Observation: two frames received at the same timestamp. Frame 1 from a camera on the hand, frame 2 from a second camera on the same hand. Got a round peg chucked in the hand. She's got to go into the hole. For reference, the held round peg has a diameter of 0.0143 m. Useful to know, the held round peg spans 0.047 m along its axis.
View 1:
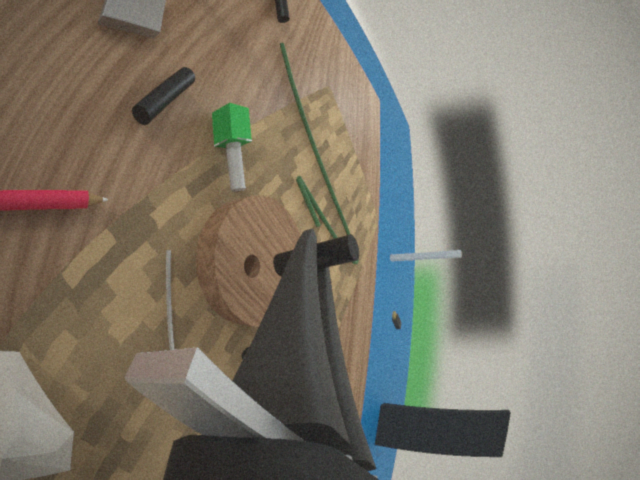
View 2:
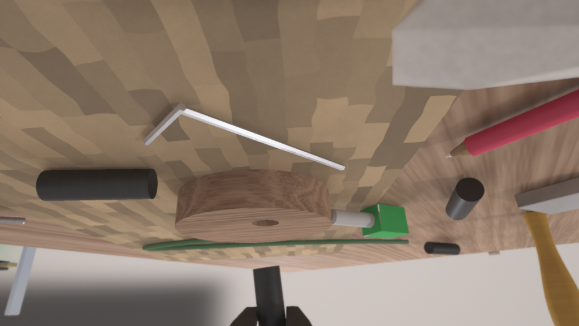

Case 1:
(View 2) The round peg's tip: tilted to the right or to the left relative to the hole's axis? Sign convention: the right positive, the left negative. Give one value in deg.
-6.0
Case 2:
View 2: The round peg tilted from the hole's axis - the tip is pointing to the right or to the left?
left
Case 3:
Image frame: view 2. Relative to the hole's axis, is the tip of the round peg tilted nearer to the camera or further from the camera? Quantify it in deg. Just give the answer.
nearer, 7.8°
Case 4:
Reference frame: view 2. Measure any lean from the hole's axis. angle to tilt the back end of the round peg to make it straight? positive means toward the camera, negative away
+7.8°
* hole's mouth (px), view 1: (252, 266)
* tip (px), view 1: (280, 265)
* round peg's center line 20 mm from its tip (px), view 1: (309, 258)
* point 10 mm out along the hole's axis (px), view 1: (263, 265)
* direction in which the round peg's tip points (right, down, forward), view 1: [-0.86, 0.24, 0.45]
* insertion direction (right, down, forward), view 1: [-0.86, 0.08, 0.51]
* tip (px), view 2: (266, 267)
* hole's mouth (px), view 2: (265, 223)
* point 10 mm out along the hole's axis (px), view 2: (265, 241)
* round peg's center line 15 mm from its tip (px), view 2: (269, 297)
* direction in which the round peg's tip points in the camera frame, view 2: [-0.14, -0.96, 0.26]
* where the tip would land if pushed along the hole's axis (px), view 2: (265, 223)
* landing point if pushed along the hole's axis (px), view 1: (252, 265)
